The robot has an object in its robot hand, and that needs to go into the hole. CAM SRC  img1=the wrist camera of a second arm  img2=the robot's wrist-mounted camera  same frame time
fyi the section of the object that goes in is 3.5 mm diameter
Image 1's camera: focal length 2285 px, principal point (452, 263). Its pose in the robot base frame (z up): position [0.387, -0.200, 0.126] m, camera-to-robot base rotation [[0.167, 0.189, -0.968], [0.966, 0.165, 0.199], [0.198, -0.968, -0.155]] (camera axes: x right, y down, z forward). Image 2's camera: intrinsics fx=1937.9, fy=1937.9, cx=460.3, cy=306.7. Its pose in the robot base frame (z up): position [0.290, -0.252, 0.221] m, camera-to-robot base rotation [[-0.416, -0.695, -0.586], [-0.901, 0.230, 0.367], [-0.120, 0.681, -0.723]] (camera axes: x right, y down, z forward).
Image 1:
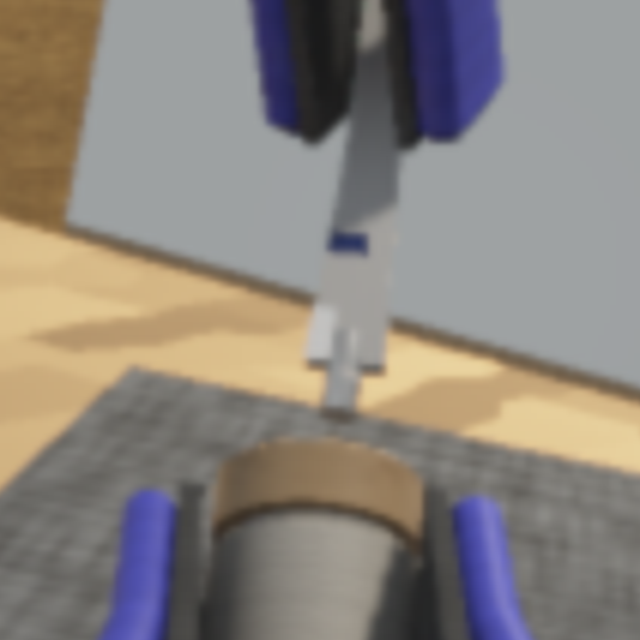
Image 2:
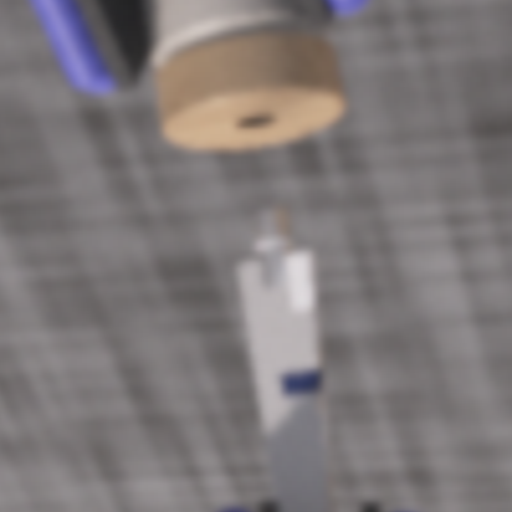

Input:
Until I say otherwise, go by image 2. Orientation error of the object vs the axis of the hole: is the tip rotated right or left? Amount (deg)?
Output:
right, 3°
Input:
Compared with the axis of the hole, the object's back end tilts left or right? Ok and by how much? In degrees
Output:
left, 3°
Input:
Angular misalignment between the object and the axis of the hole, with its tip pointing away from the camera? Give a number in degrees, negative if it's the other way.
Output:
-1
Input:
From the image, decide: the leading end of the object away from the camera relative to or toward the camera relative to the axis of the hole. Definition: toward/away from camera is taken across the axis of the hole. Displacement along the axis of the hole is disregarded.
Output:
away
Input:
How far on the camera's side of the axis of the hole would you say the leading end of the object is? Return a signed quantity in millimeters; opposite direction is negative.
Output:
-4
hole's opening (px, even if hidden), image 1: (320, 482)
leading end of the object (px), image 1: (338, 415)
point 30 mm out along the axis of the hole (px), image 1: (343, 188)
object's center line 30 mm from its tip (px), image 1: (375, 137)
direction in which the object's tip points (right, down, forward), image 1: [-0.09, 0.85, -0.51]
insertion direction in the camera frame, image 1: [-0.04, 0.86, -0.51]
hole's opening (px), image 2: (255, 122)
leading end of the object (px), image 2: (270, 211)
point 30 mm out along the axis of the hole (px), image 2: (307, 425)
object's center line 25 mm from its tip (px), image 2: (300, 465)
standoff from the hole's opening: 8 mm
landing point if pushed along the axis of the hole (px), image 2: (257, 131)
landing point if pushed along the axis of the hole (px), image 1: (331, 499)
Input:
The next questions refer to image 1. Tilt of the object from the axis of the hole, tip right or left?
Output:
left
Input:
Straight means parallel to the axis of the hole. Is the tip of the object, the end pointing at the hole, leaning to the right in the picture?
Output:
No
